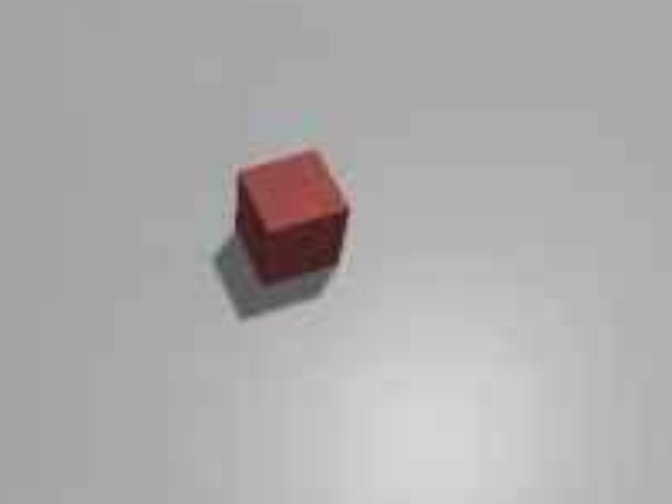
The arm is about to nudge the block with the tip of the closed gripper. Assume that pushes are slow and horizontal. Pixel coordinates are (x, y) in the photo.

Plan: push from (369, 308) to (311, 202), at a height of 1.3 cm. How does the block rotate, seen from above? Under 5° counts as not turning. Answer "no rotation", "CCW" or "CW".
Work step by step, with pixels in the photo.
In the photo, it goes mostly up.
The center of mass is at (289, 218).
The push's line passes right of the center of mass.
Pushing up, right of the center of mass, turns it counterclockwise.
Answer: CCW
